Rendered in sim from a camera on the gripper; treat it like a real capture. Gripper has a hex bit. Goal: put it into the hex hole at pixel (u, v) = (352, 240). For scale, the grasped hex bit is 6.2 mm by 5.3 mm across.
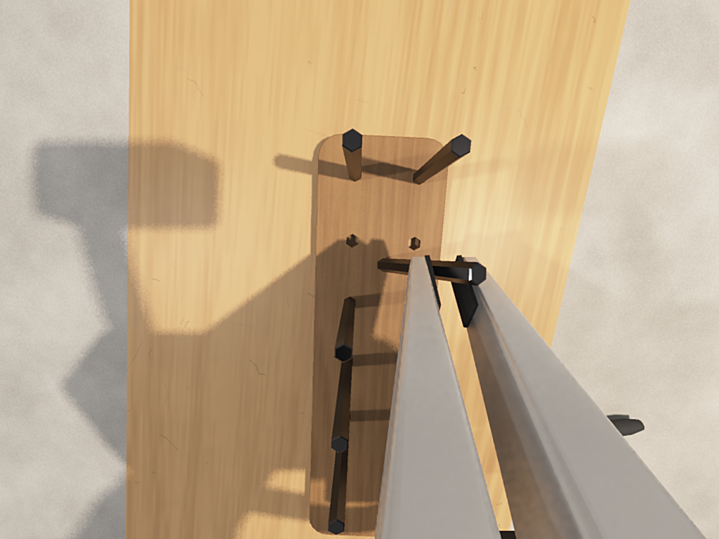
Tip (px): (382, 264)
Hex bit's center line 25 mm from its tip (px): (407, 267)
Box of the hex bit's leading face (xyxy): [376, 258, 387, 271]
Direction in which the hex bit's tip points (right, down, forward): [-0.31, -0.05, 0.95]
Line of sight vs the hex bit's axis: 22°
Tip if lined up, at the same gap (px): (352, 241)
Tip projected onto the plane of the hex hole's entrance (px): (381, 263)
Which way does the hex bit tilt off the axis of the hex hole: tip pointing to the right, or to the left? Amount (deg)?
18° left
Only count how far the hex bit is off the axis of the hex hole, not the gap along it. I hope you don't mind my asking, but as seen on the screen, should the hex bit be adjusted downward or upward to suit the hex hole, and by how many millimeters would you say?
Upward, 10.8 mm
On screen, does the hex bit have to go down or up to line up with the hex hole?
Up
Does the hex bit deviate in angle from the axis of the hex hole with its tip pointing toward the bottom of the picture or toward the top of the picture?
Down
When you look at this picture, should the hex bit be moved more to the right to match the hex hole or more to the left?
left
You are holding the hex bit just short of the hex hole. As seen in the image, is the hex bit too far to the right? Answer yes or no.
Yes
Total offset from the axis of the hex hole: 17.6 mm
